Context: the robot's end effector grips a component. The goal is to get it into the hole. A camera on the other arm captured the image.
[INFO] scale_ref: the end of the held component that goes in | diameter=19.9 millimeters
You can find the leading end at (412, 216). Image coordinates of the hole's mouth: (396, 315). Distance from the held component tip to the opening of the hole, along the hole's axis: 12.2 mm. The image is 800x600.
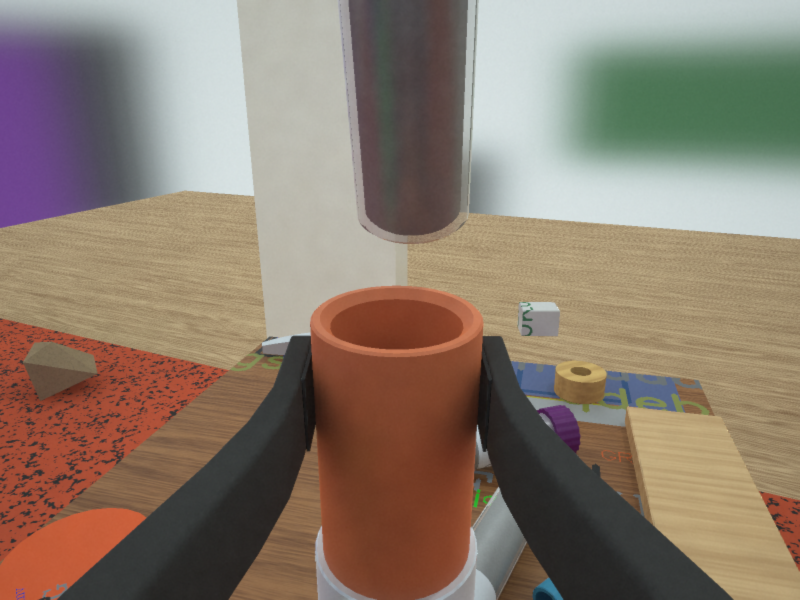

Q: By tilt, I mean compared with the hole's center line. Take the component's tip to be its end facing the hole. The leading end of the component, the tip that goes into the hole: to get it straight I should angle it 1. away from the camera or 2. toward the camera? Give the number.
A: 2
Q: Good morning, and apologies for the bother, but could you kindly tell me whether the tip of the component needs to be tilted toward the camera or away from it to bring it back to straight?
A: Toward
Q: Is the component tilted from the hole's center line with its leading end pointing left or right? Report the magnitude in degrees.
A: Right, 2°
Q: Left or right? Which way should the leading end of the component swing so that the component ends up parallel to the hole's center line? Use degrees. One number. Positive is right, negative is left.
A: -2
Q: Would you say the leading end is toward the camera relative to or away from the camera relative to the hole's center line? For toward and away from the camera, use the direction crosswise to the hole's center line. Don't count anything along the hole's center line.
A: Away
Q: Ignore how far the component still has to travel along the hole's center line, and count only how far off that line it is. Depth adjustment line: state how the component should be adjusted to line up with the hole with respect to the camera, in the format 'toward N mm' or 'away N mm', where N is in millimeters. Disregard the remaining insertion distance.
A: toward 17 mm
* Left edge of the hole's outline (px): (330, 314)
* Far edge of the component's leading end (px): (412, 191)
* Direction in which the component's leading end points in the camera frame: [0.03, 0.77, 0.63]
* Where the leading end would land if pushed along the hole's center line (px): (412, 279)
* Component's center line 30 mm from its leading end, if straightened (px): (415, 33)
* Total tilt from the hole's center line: 18°
